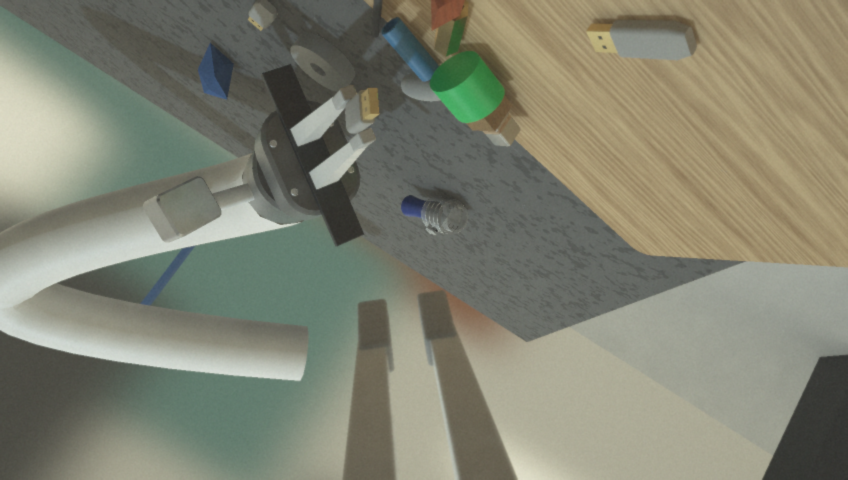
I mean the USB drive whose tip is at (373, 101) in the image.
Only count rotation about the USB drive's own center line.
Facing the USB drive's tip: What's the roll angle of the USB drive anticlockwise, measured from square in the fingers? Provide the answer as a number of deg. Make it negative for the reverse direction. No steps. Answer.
-19.2
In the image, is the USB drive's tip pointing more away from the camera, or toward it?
Toward
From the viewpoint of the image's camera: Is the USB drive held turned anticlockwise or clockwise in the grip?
Clockwise
